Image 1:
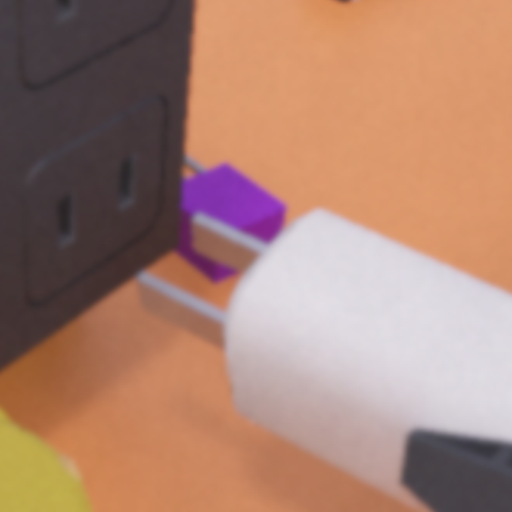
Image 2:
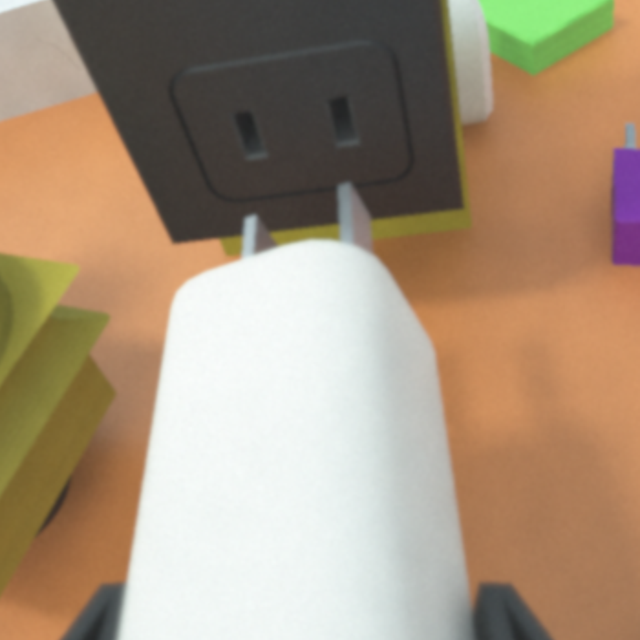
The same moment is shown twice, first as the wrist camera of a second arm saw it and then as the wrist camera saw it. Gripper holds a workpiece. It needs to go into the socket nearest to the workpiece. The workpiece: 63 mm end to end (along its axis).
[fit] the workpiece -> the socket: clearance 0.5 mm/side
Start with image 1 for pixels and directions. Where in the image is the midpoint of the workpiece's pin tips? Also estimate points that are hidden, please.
x=167, y=259
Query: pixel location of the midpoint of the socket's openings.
x=97, y=201
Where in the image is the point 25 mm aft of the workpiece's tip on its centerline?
x=321, y=335
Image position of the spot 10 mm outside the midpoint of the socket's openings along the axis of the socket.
x=153, y=230
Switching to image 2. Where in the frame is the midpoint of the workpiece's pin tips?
x=307, y=215
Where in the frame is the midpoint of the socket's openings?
x=295, y=128
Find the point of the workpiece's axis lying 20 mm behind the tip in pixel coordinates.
x=307, y=346
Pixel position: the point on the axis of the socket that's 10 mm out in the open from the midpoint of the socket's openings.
x=290, y=179
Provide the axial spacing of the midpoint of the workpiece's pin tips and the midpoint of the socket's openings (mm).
11.8
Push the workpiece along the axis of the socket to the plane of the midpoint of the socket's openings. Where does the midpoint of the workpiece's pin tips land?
x=311, y=153
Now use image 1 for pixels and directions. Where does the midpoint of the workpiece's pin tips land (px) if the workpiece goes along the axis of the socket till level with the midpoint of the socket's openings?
x=102, y=224
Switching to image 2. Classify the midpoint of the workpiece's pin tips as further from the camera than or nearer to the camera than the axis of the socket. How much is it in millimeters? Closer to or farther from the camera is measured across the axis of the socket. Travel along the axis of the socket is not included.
4.1 mm further
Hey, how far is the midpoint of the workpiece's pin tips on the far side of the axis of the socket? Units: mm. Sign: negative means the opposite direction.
4.1
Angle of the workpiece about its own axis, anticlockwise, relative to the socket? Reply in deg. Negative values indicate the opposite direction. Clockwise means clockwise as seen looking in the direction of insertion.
13.2
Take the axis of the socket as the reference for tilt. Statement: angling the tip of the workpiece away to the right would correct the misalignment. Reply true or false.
true
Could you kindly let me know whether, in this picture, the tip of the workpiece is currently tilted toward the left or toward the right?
The tip is tilted toward the left.
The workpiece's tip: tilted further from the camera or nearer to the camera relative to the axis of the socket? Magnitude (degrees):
0.8° further
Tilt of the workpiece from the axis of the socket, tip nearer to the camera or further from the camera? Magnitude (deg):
0.8° further
